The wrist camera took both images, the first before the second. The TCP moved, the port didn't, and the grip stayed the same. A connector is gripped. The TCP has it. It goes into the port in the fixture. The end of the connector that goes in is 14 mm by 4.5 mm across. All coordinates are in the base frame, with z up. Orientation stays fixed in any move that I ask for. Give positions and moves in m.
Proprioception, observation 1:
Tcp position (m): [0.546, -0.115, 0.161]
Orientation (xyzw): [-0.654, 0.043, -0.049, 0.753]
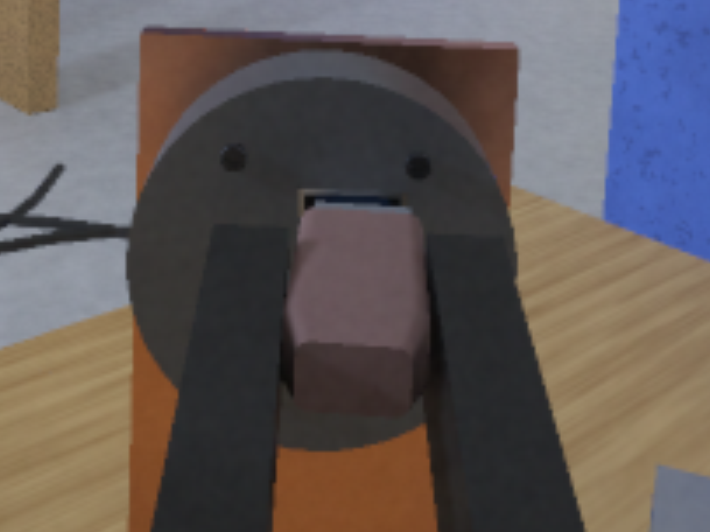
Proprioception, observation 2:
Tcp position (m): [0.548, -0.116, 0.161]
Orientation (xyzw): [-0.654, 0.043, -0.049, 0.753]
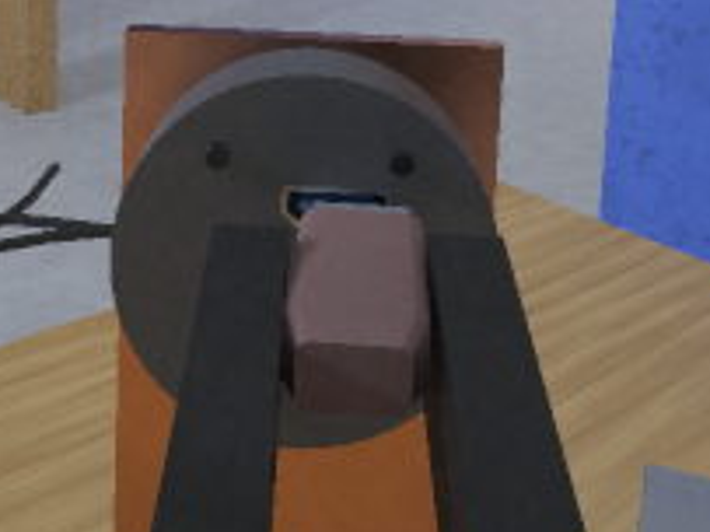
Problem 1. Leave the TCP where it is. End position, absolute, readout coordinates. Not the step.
[0.548, -0.116, 0.161]
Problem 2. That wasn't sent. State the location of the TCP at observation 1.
[0.546, -0.115, 0.161]
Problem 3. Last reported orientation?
[-0.654, 0.043, -0.049, 0.753]
